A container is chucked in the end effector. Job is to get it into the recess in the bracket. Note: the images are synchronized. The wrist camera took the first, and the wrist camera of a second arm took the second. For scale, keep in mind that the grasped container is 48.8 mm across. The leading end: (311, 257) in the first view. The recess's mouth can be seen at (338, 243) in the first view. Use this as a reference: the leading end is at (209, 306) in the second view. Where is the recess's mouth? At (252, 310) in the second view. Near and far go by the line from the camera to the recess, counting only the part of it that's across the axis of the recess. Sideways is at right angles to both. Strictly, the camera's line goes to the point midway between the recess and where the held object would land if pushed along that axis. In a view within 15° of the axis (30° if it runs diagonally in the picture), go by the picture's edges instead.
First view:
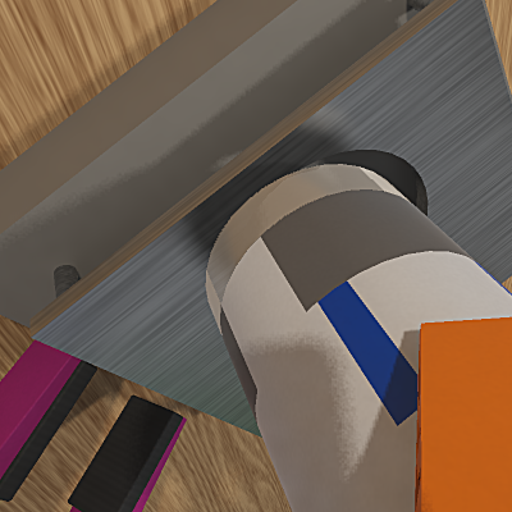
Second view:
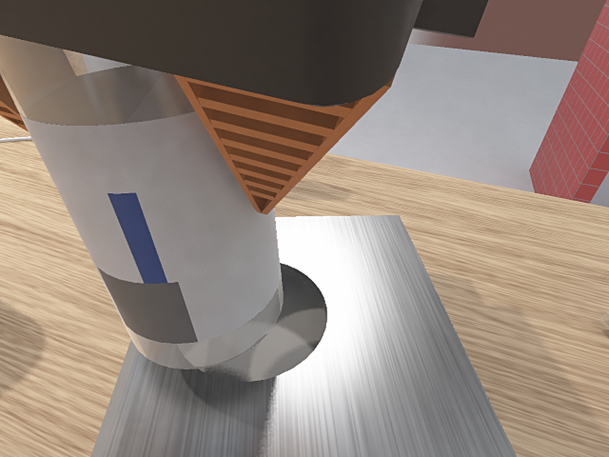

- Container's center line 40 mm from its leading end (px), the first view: (403, 388)
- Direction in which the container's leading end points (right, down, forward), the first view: [-0.45, -0.51, 0.73]
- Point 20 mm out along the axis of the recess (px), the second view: (249, 270)
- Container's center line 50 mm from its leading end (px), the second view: (171, 169)
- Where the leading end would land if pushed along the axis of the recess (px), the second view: (213, 326)
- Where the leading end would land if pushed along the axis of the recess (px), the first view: (294, 231)

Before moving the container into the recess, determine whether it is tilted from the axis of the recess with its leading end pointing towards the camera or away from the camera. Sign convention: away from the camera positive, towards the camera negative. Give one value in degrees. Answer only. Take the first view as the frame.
4

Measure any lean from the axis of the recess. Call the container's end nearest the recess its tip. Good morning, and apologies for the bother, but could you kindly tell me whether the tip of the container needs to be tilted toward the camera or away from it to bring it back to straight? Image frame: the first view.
Toward

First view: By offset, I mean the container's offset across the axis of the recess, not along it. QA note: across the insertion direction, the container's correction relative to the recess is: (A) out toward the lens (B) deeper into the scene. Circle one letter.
B

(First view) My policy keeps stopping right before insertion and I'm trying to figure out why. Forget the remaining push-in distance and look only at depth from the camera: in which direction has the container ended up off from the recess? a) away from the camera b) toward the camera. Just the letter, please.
b
